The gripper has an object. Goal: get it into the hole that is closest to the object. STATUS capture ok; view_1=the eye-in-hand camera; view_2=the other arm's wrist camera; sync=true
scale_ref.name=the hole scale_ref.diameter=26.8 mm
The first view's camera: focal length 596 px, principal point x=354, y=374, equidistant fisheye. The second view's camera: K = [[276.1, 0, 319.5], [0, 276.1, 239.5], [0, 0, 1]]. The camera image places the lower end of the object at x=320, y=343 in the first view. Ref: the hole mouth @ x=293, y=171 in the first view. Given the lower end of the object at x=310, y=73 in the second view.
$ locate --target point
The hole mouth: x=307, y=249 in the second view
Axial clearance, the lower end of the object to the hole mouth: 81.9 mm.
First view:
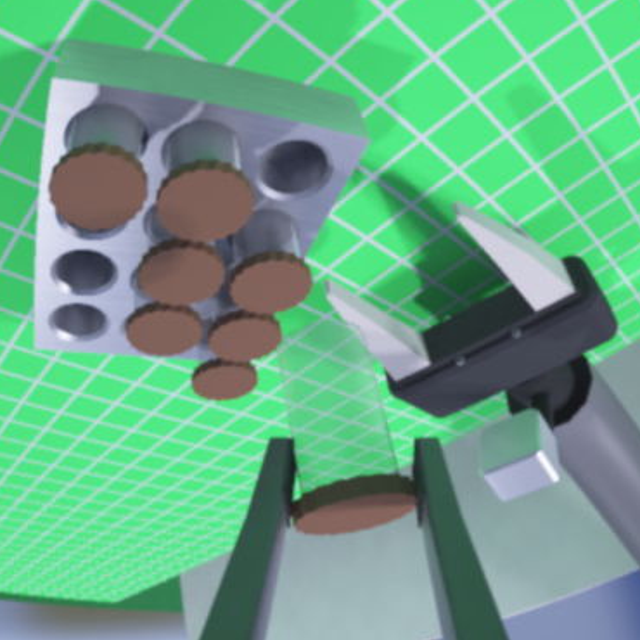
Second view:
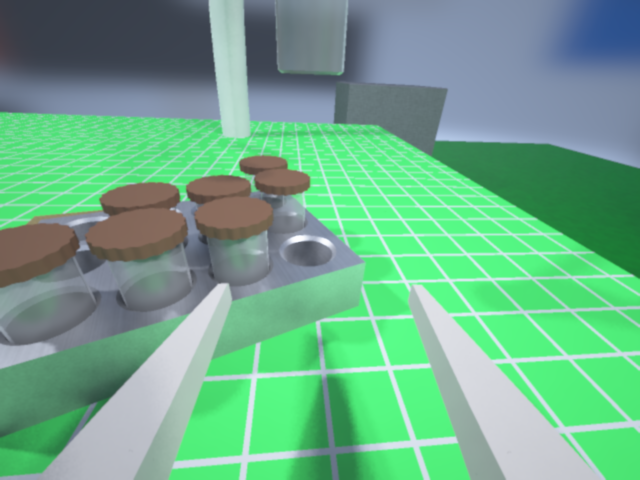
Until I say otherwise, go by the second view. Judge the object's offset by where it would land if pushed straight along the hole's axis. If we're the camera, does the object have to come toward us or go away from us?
toward us

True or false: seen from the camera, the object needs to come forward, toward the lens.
True

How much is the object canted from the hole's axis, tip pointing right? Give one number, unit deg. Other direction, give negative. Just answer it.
1
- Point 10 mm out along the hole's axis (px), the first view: x=297, y=187
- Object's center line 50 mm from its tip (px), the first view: x=355, y=506
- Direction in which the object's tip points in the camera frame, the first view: [-0.20, -0.86, 0.48]
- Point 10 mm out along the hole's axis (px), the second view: x=308, y=233
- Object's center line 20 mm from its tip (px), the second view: x=311, y=9
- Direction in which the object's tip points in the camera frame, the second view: [-0.03, 0.85, 0.53]
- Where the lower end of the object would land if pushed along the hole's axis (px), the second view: x=306, y=245
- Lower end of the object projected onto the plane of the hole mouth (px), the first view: x=285, y=166

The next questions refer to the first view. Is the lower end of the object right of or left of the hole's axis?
Left

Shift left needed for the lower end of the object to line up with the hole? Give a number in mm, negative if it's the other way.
-3
